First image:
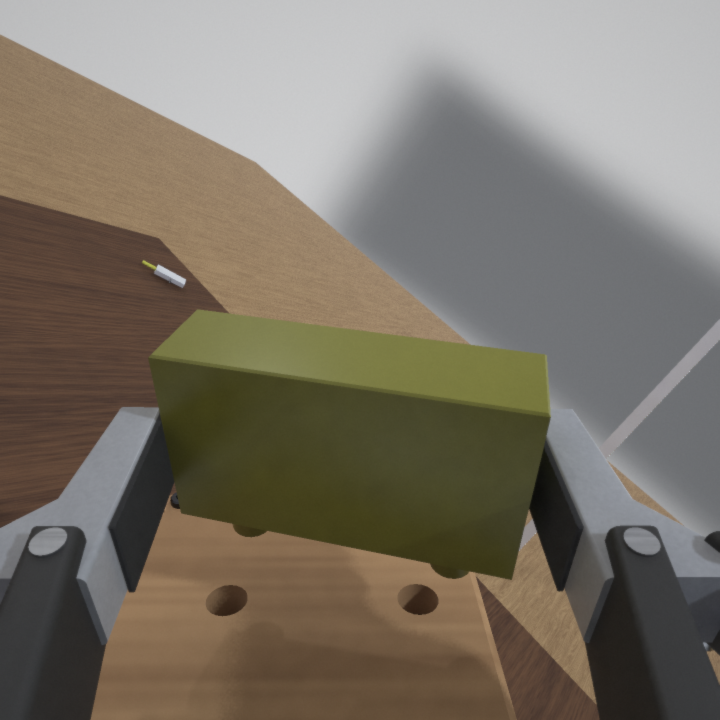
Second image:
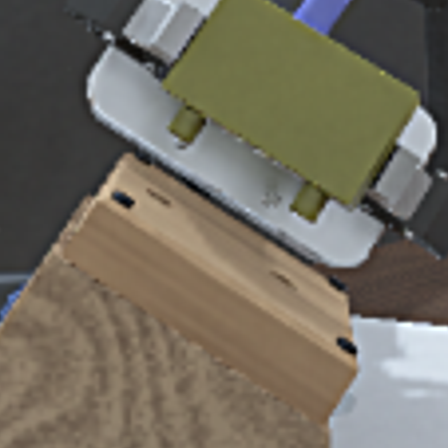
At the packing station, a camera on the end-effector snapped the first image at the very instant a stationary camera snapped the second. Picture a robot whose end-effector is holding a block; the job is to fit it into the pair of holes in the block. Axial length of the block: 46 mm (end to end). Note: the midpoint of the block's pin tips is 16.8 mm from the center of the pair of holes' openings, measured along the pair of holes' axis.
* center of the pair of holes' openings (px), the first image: [322, 599]
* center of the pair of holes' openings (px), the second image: [221, 239]

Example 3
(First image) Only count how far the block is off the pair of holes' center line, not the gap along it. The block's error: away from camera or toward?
Toward the camera.

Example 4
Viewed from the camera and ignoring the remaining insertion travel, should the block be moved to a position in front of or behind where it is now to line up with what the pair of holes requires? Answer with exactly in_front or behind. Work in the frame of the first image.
behind
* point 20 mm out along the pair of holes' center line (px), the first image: [321, 524]

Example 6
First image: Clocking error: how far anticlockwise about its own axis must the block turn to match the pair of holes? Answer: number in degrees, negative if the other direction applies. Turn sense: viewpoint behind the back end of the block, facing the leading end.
+14

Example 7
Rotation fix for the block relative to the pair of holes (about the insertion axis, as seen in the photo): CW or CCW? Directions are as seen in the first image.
CCW
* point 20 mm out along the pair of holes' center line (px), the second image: [261, 178]

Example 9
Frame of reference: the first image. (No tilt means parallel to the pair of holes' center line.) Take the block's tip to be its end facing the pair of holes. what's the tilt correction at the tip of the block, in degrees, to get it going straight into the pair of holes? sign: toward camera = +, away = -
+11°
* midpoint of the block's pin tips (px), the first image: [348, 542]
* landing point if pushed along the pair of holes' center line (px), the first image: [348, 605]
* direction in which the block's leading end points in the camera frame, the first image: [-0.01, 0.84, 0.54]
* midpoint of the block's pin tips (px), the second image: [239, 176]
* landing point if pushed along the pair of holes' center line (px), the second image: [205, 227]

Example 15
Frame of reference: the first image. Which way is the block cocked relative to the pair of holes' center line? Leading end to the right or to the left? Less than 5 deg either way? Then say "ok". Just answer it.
ok
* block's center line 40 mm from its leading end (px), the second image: [316, 57]

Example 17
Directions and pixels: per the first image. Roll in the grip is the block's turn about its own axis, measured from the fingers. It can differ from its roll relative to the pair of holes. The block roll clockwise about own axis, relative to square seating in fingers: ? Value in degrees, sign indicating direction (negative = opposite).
+14
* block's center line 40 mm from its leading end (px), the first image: [349, 382]

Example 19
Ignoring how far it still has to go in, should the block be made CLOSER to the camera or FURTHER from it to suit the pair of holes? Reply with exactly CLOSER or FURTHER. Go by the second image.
CLOSER

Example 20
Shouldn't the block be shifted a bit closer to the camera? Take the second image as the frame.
Yes
